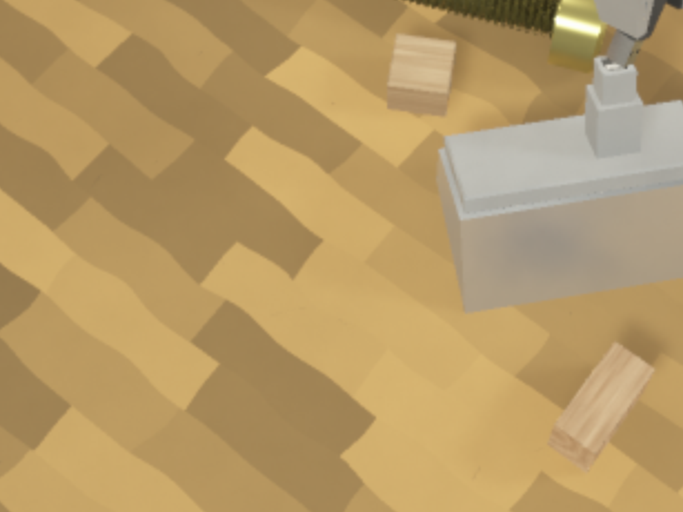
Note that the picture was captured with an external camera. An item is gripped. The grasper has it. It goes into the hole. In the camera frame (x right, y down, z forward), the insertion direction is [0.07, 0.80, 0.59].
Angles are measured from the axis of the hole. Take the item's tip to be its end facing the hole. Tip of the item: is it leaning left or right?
Left.
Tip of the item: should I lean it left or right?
Right.
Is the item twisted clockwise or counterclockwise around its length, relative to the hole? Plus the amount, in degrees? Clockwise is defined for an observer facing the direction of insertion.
Unclear from this view: somewhere between 21° counterclockwise and 60° counterclockwise. A closer look or another angle would help.
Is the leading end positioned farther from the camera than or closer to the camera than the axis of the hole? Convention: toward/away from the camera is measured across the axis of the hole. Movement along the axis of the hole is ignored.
closer
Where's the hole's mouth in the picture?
(615, 63)
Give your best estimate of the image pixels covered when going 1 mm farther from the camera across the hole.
1.7
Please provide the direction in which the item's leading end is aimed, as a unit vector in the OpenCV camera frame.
[-0.24, 0.77, 0.59]
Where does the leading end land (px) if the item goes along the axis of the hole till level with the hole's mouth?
(619, 77)
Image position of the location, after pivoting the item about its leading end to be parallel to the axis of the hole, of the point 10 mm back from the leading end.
(621, 34)
